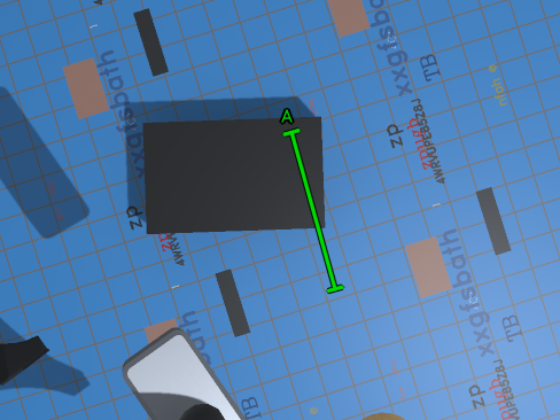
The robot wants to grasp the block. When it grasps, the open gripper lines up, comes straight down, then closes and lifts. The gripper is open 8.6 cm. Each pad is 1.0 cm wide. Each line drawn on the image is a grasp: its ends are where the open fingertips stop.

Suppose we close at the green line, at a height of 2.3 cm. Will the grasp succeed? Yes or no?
No
